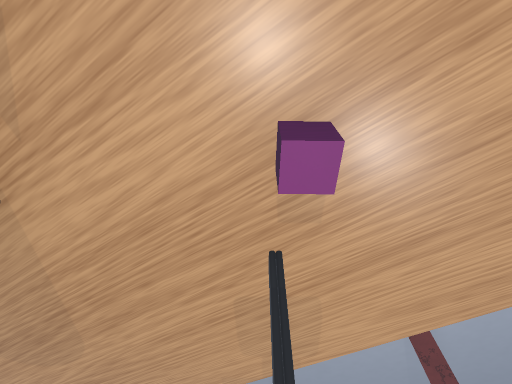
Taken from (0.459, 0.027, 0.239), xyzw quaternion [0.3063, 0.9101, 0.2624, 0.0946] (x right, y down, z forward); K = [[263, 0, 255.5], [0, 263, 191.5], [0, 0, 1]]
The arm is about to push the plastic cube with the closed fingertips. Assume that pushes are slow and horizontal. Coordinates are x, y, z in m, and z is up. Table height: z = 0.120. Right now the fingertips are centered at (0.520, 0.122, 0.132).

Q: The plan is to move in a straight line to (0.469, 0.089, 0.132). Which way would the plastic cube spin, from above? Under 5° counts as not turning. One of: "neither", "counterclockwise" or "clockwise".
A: counterclockwise

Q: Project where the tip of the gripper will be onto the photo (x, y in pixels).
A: (323, 168)

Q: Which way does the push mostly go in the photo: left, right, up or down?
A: up

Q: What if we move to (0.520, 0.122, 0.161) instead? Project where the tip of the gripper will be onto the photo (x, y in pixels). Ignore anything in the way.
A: (278, 303)

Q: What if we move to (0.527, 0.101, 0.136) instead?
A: (241, 247)
